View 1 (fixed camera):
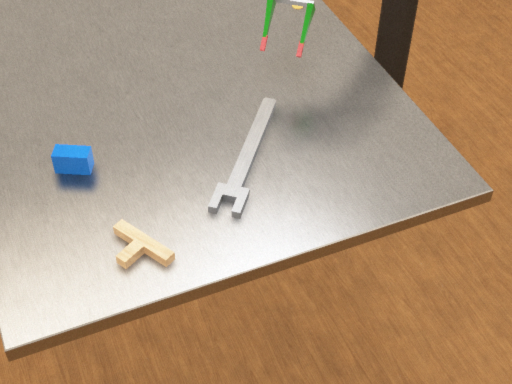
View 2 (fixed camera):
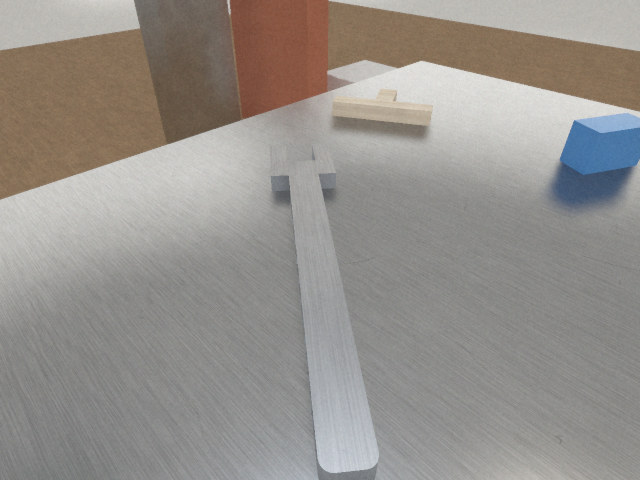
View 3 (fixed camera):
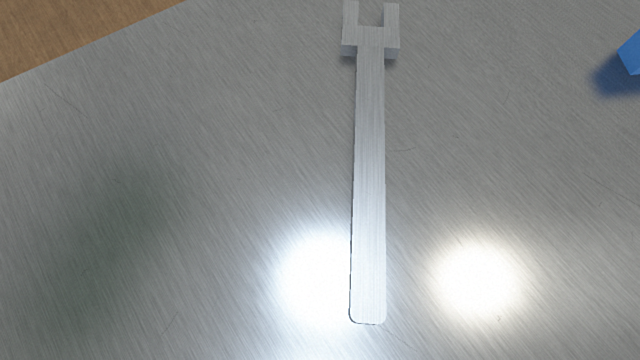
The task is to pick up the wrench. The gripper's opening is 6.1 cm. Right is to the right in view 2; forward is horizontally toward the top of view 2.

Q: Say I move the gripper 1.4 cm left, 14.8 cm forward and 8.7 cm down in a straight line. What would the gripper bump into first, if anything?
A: The table
